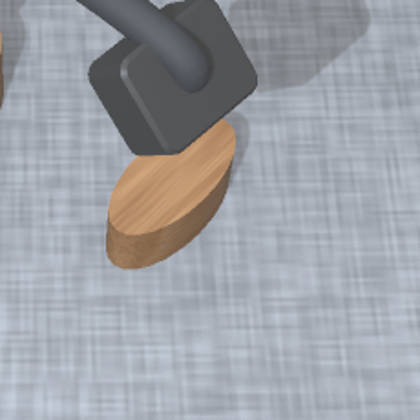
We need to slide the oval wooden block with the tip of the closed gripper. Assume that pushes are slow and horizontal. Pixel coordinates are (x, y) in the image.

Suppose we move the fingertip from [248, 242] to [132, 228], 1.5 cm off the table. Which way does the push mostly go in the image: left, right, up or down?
left

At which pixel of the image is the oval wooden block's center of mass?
[170, 193]

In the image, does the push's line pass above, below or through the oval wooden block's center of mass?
Below it

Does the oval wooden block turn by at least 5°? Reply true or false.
true
